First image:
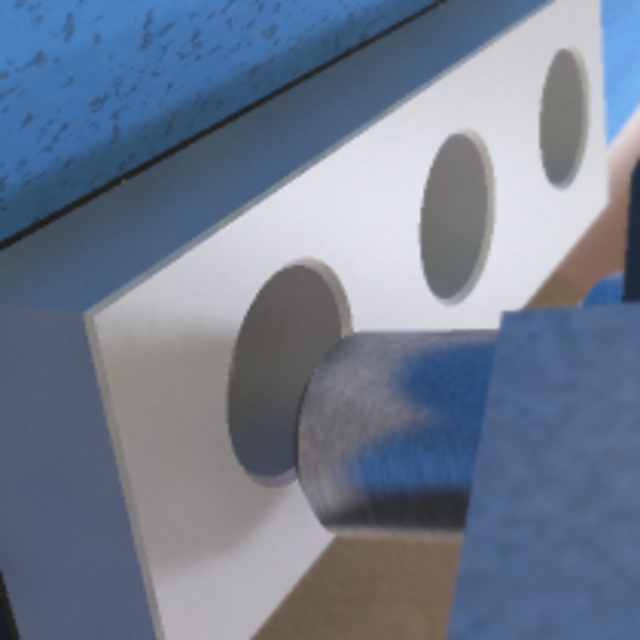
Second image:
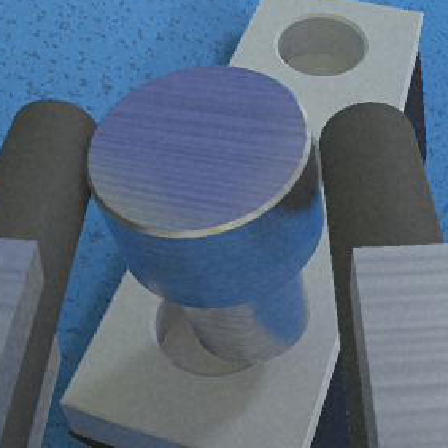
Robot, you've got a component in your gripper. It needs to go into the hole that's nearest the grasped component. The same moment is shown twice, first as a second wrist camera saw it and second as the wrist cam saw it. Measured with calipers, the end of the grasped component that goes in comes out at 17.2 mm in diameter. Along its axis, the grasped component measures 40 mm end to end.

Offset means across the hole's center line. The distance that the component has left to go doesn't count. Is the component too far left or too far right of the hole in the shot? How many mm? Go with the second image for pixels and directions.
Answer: Right, 5.8 mm

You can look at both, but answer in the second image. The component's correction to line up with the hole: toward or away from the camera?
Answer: Away

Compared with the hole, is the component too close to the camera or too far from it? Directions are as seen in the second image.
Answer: Too close

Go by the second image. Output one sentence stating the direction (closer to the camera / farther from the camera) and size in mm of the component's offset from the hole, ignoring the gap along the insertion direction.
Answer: The component is 1.5 mm closer to the camera.

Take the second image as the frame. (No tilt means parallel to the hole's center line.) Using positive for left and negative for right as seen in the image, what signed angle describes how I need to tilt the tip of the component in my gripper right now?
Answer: 9°
